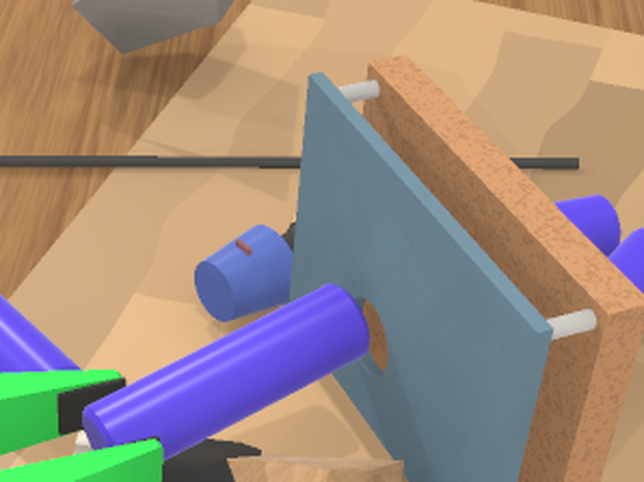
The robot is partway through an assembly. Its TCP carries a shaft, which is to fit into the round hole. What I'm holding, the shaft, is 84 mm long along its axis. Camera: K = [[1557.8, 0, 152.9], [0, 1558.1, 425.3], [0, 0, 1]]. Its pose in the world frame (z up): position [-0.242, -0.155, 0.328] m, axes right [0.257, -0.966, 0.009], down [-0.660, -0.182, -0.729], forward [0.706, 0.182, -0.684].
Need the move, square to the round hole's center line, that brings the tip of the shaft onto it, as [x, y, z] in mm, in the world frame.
[-4.9, -3.6, -3.6]

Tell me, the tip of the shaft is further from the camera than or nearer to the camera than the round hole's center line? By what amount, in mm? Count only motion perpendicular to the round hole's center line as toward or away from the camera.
Further, 2.0 mm

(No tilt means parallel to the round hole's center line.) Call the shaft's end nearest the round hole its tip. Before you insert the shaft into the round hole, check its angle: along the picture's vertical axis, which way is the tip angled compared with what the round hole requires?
Up

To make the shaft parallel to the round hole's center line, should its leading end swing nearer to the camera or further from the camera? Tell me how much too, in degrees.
Further, 1 degree

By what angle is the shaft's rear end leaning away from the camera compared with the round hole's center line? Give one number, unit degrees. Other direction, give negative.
1

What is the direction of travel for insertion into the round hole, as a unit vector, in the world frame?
[0.59, -0.81, 0.00]

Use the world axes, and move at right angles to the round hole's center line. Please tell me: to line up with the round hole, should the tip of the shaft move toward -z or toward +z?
-z
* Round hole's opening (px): (368, 337)
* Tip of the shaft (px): (350, 317)
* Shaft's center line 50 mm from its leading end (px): (202, 393)
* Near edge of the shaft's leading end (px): (363, 314)
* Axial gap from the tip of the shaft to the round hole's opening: 3.0 mm
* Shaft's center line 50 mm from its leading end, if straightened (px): (190, 357)
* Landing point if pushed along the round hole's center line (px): (359, 315)
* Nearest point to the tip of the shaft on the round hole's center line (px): (358, 339)
